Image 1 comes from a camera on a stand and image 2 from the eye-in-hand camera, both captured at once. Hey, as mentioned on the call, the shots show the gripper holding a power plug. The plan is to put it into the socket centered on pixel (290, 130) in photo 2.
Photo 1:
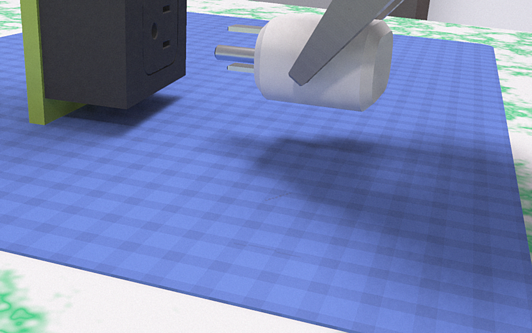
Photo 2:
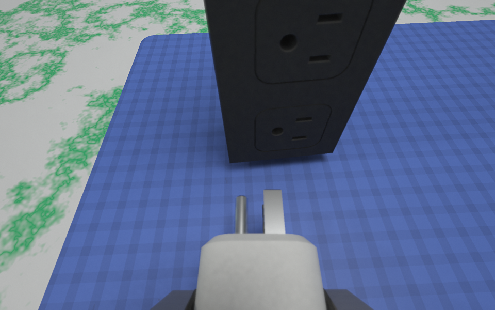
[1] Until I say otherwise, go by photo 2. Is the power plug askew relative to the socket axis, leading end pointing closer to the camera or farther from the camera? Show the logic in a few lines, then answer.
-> If it were straight, the power plug would be seen about 67° from end-on
It's seen about 65° from end-on
Its rear end leans 67 - 65 = 2° closer to the camera, so its leading end points farther from the camera
Answer: Farther
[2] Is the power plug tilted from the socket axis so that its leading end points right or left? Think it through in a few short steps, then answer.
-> Leading end at (257, 197)
30 mm back along its center line: (259, 289)
If it were straight, that would be at (270, 289)
The difference has a component of 10.1 px left
At about 3.28 px/mm, that's 10.1 / 3.28 = 3.1 mm
Its rear end leans asin(3.1 / 30) = 6° that way, so its leading end points right
Answer: Right
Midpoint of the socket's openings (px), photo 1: (161, 28)
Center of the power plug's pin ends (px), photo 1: (224, 49)
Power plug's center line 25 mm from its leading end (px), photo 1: (298, 57)
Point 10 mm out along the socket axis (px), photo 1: (187, 31)
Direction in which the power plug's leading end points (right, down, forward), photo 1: [-0.94, -0.15, 0.31]
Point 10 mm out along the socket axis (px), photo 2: (295, 148)
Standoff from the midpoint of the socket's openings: 29.5 mm
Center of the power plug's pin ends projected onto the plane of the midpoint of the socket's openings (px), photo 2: (248, 136)
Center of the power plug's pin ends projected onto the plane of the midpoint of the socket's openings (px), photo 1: (139, 39)
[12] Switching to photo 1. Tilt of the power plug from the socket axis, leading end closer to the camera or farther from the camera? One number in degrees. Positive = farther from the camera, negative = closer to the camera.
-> 6
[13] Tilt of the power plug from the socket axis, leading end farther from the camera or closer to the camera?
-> Farther
